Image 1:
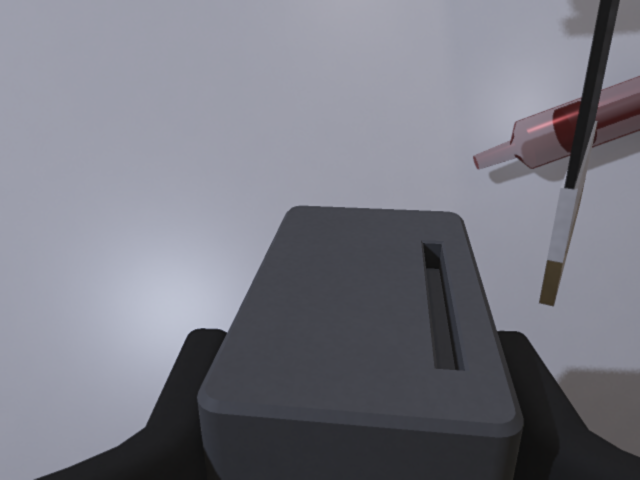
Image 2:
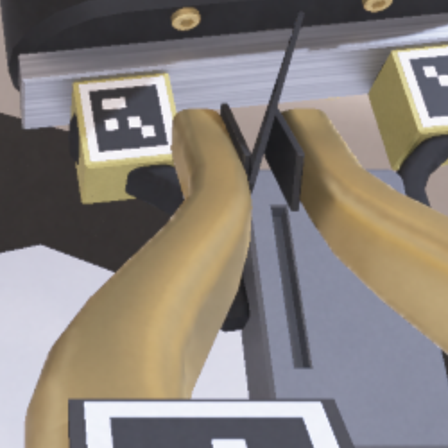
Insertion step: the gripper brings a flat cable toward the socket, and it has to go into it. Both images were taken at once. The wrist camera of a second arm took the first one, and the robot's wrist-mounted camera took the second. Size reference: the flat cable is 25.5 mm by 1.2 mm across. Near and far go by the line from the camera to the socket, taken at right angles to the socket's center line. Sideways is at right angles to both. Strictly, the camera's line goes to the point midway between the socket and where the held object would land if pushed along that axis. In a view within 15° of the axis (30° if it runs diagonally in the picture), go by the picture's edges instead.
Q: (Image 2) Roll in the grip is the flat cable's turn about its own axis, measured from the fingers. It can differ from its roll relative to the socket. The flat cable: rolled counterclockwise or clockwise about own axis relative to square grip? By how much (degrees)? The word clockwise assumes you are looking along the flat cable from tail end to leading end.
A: Clockwise, 21 deg
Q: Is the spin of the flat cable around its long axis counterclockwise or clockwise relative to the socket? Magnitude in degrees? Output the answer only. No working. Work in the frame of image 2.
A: Clockwise, 21 deg
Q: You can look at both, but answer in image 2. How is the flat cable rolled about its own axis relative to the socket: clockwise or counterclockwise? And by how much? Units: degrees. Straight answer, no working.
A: Clockwise, 21 deg
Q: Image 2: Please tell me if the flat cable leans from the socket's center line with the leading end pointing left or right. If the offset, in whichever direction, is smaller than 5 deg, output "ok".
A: ok
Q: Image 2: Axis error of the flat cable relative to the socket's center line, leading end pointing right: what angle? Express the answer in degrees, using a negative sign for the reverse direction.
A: 0
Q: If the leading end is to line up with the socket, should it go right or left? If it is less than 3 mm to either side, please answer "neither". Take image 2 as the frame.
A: Right
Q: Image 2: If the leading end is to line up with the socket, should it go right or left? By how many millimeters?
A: Right, 10.7 mm
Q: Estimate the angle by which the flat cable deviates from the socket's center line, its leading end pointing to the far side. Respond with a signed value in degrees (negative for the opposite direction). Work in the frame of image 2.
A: 0
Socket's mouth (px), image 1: x=440, y=291
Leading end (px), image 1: x=563, y=245
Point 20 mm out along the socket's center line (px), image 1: x=458, y=107
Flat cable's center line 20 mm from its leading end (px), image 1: x=605, y=32
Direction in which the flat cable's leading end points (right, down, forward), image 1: [0.00, 0.91, 0.42]
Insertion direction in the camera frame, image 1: [0.00, 0.91, 0.41]
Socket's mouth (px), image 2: x=289, y=282
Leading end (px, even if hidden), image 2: x=221, y=257
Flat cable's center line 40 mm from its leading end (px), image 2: x=271, y=113
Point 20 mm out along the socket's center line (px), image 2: x=318, y=224
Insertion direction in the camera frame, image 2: [0.00, 0.57, 0.82]
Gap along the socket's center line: 6.7 mm
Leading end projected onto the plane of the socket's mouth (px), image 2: x=215, y=276
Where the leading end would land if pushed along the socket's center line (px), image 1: x=551, y=303
